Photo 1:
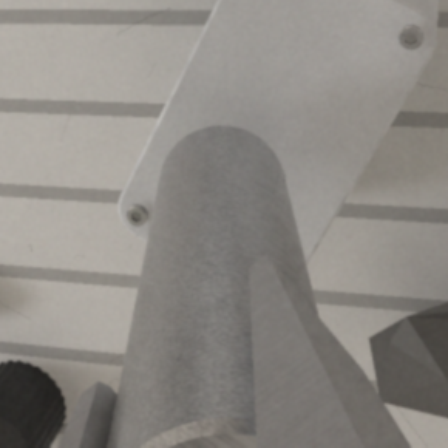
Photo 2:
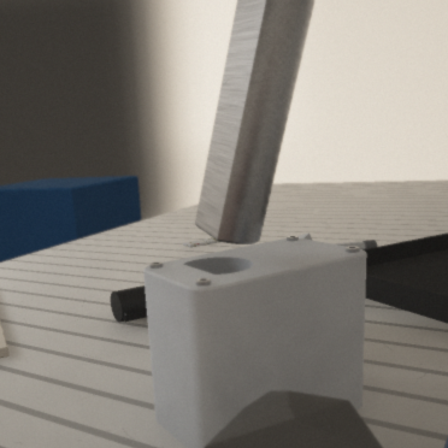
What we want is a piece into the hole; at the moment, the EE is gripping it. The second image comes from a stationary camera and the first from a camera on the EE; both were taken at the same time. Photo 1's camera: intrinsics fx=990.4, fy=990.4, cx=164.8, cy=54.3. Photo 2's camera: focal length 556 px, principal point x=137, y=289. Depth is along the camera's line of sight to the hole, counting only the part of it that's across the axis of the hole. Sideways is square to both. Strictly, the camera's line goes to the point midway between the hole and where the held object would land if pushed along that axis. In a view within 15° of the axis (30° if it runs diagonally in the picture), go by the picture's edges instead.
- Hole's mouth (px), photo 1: x=225, y=184
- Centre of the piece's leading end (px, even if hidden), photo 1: x=221, y=185
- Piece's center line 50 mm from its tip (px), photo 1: x=224, y=280
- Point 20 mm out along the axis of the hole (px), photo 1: x=204, y=222
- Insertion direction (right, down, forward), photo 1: [0.27, -0.25, 0.93]
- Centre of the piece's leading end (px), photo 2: x=223, y=235
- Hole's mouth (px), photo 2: x=216, y=265
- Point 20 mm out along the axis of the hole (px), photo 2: x=213, y=209
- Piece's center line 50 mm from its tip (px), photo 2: x=254, y=88
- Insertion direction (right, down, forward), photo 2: [0.08, 0.96, 0.27]
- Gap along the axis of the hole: 10.3 mm
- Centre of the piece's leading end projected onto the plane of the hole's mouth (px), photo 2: x=224, y=263
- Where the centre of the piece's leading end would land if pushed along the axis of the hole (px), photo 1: x=232, y=167

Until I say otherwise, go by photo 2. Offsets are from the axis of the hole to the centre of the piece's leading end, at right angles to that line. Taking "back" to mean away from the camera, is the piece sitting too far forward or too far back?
too far back

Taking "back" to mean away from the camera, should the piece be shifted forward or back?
forward

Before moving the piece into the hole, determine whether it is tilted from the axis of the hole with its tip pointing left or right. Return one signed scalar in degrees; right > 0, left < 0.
-13.8

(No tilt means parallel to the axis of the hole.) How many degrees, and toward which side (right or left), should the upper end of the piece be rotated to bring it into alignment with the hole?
13.8° to the left

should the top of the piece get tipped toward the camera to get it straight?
no

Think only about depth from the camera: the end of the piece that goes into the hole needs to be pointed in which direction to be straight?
Toward the camera

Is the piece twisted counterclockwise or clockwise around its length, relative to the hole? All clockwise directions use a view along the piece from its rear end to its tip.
Clockwise

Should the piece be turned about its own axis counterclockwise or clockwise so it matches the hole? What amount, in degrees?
Counterclockwise, 10.3°

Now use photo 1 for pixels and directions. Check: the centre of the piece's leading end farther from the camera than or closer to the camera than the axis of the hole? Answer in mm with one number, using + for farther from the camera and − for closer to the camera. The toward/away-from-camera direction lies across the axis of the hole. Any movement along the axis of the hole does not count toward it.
-4.1

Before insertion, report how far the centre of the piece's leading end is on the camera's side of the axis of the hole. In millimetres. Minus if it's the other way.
4.1
